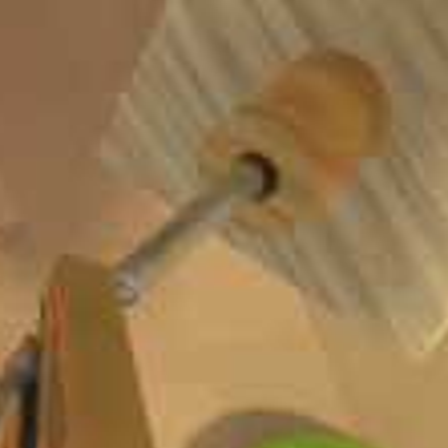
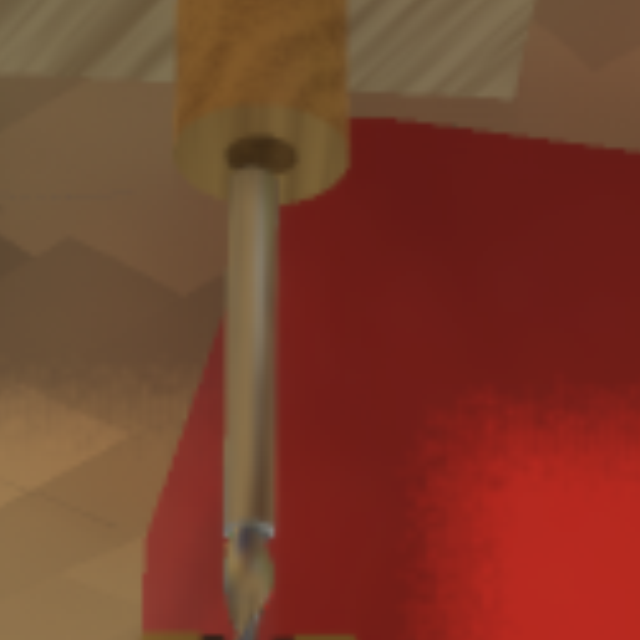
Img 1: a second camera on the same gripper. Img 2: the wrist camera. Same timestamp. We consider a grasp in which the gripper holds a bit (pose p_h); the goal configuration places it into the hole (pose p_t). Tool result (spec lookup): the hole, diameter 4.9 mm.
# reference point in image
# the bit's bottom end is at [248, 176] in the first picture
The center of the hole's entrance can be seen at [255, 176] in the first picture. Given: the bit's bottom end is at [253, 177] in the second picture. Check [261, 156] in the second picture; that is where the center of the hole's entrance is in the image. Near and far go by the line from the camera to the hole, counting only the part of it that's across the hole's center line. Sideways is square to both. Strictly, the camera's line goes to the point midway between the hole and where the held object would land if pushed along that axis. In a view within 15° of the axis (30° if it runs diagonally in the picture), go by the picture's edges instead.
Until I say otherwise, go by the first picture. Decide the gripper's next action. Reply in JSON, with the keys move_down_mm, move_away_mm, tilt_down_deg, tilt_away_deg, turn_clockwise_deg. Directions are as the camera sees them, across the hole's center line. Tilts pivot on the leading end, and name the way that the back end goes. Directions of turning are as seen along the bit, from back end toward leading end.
{"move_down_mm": 0.4, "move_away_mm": 0.4, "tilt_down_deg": 0, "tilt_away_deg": 0, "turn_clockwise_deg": 0}
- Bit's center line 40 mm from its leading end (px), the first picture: [42, 355]
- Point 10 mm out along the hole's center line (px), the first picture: [210, 216]
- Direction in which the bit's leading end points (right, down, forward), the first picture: [0.42, -0.45, 0.79]
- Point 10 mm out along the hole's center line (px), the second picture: [259, 285]
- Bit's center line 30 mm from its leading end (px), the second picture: [248, 582]
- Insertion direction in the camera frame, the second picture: [-0.01, -0.94, 0.35]
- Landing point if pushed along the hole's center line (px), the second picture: [253, 158]
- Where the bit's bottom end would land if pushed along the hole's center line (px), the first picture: [254, 170]
